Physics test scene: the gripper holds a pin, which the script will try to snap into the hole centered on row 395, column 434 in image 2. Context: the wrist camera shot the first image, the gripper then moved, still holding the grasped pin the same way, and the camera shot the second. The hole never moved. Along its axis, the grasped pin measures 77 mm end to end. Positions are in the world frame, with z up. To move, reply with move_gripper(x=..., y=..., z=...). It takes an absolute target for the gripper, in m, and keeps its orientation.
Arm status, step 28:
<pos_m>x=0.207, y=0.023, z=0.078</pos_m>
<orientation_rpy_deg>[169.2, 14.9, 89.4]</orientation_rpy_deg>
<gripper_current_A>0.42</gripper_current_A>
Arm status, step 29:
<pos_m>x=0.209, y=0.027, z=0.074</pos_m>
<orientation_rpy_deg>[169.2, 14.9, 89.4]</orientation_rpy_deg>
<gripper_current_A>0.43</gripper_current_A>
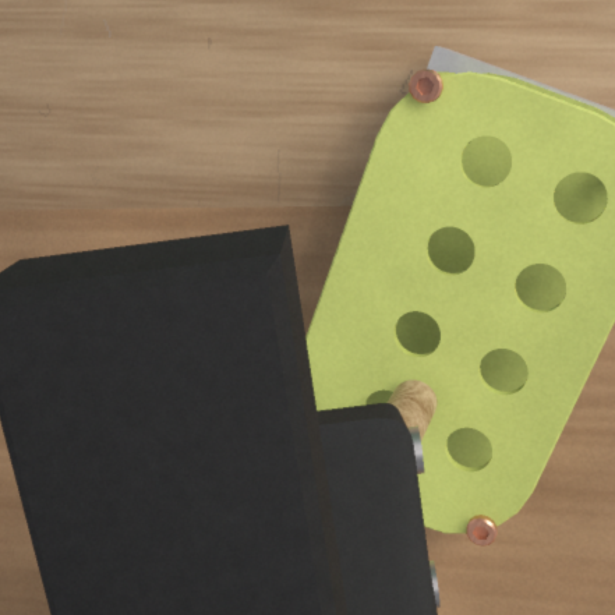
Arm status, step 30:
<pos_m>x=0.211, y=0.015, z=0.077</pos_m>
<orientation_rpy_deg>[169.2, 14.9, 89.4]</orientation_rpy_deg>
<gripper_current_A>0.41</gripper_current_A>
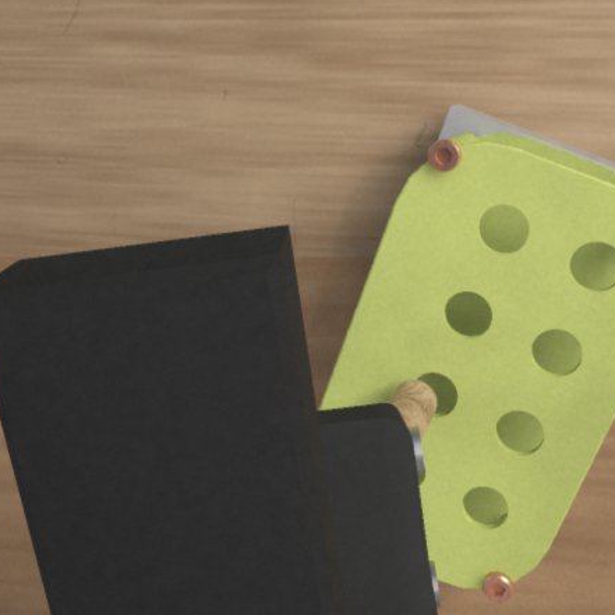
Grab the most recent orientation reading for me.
[169.2, 14.9, 89.4]
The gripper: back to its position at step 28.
move_gripper(x=0.207, y=0.023, z=0.078)
